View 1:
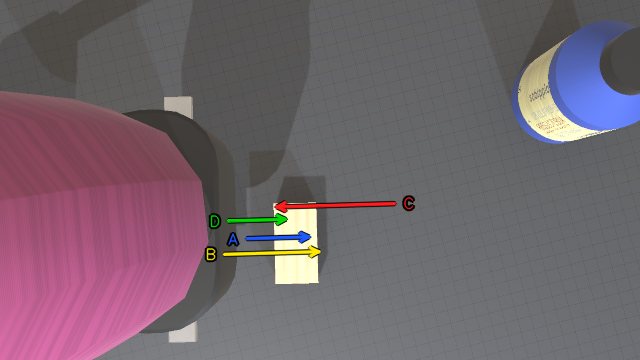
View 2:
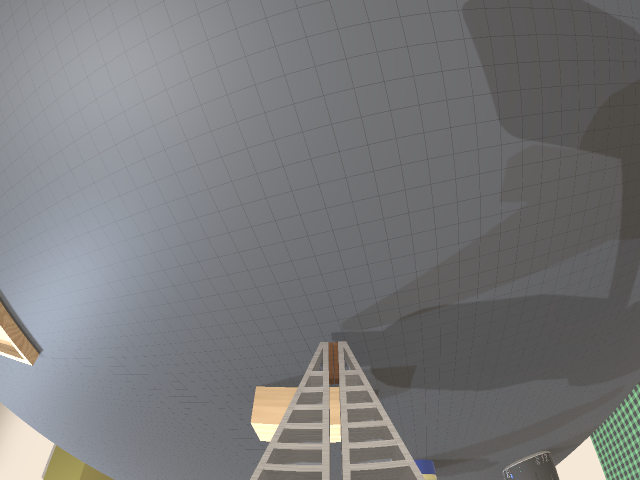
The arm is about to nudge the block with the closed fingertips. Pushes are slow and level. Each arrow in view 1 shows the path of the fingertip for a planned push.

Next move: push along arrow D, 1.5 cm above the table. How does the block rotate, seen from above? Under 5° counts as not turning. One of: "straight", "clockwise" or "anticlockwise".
clockwise
